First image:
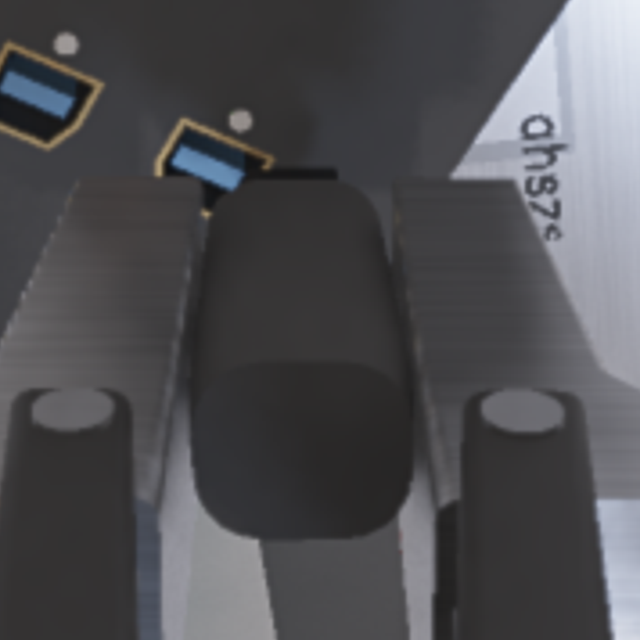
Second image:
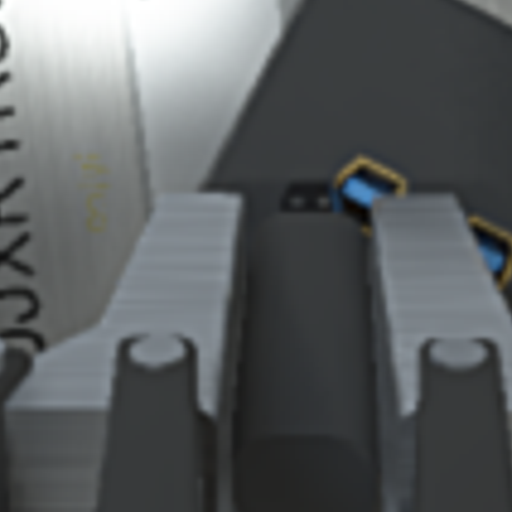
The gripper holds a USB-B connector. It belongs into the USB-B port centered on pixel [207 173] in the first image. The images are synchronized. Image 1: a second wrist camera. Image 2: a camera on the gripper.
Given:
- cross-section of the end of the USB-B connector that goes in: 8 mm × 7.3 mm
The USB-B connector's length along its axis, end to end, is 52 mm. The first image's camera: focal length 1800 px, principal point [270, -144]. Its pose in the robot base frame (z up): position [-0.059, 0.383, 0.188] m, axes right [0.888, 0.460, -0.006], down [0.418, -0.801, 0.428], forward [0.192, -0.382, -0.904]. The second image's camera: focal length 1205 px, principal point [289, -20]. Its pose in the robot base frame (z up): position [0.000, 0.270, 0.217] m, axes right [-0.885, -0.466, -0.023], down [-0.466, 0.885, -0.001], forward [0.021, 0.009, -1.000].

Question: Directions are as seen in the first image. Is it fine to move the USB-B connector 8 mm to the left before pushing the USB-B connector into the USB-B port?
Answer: No. Tilt the USB-B connector's back end 20 degrees away from the viewer, pivoting on its tip. Turn it 28 degrees clockwise, as seen from its back end. Then make that move, and push it straight in.
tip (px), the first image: [292, 206]
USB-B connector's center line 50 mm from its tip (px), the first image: [302, 439]
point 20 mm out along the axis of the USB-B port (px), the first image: [198, 315]
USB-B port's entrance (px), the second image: [367, 196]
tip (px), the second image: [311, 203]
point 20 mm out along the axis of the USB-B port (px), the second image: [374, 225]
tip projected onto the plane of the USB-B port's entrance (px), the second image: [311, 196]
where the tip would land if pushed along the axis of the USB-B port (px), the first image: [292, 173]
